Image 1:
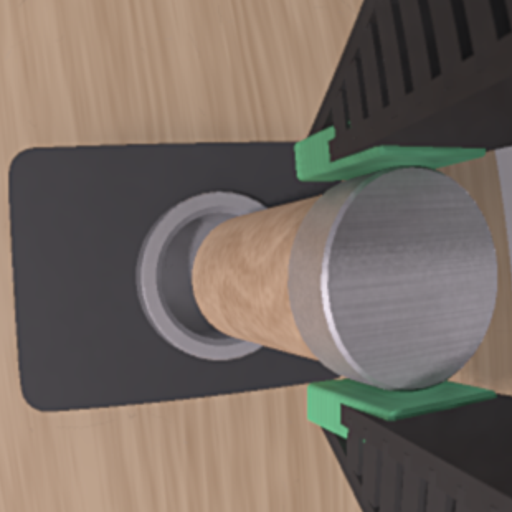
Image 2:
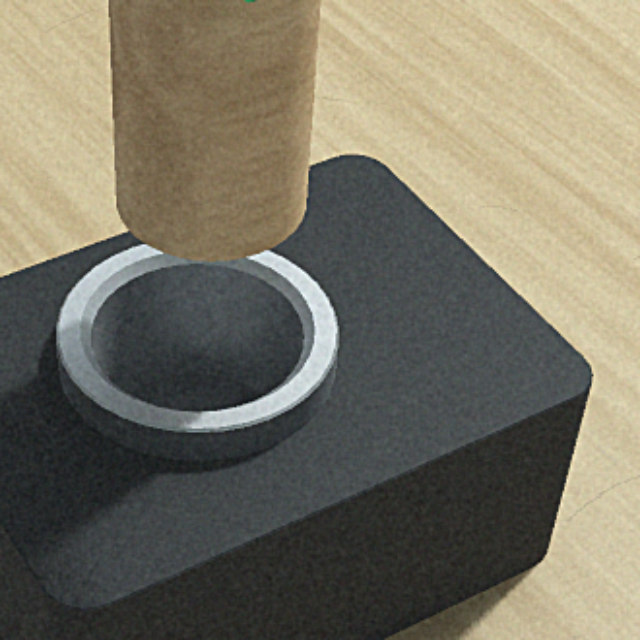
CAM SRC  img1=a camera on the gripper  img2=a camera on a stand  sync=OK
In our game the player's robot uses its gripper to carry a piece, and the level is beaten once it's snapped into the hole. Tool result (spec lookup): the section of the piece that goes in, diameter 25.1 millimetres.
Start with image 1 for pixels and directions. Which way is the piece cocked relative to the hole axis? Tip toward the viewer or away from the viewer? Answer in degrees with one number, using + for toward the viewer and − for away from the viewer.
0
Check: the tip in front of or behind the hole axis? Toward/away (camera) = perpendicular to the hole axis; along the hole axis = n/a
In front
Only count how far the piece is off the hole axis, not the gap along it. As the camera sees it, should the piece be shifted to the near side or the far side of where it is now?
the far side
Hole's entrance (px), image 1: [224, 275]
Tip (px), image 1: [251, 277]
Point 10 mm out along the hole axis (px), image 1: [238, 276]
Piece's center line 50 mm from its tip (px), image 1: [391, 278]
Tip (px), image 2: [211, 198]
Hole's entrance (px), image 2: [197, 327]
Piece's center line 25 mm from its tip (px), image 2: [214, 34]
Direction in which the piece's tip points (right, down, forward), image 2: [-0.01, 0.67, 0.74]
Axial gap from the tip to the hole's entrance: 22.3 mm
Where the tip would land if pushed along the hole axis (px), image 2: [209, 322]
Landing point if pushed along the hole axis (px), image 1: [216, 276]
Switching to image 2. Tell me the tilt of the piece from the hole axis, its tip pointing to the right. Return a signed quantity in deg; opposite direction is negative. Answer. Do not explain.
0
